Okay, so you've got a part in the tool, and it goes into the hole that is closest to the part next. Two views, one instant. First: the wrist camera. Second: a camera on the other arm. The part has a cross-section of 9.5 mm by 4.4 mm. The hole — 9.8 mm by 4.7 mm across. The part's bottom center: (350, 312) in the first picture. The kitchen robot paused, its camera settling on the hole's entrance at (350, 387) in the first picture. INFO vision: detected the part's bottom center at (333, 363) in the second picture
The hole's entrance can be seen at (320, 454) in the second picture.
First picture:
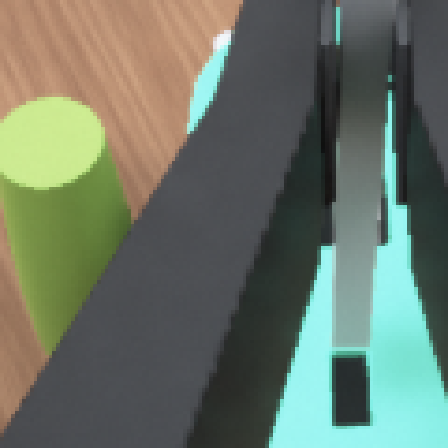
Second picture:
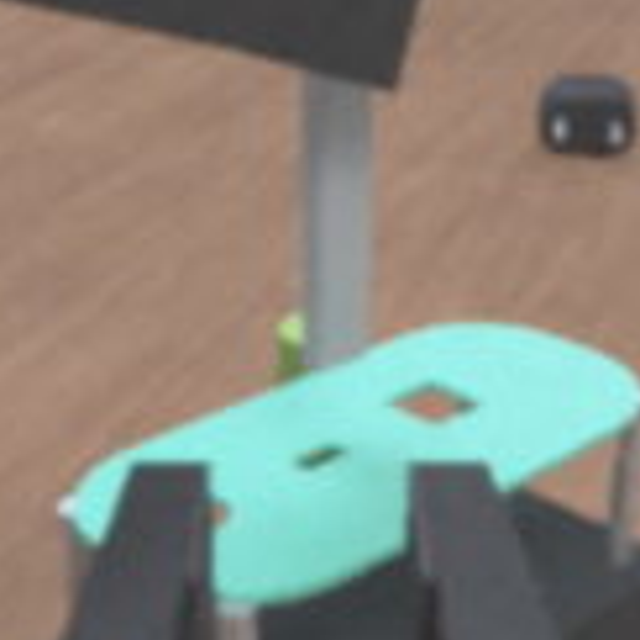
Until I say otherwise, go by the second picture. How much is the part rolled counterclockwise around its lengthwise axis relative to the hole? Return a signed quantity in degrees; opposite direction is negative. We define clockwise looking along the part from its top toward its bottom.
-3

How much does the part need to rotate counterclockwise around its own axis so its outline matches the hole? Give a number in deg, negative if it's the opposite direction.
3

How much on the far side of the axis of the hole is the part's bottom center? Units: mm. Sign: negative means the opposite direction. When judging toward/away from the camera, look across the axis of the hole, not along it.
2.1

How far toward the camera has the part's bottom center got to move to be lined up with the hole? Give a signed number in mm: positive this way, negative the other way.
2.1
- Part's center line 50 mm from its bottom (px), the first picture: (364, 43)
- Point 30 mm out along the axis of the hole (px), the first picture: (357, 265)
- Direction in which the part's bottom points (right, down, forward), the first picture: [-0.03, 0.64, 0.77]
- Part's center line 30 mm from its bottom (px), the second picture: (337, 164)
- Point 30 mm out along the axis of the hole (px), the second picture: (322, 267)
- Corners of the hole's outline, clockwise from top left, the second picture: (286, 459), (332, 438), (353, 449), (308, 470)
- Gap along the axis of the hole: 14.3 mm
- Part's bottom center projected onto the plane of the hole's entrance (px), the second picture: (332, 448)
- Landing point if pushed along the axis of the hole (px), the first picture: (348, 366)
